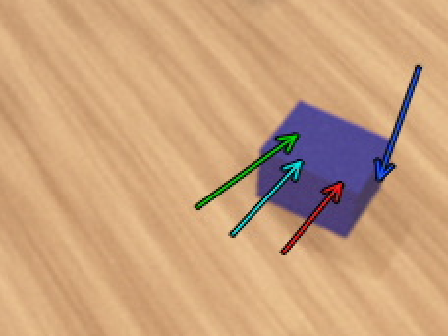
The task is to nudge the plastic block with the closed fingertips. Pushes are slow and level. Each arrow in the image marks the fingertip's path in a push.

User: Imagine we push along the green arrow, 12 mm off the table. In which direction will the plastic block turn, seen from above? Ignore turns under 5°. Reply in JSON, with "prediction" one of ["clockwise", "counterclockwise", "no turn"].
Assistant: {"prediction": "clockwise"}
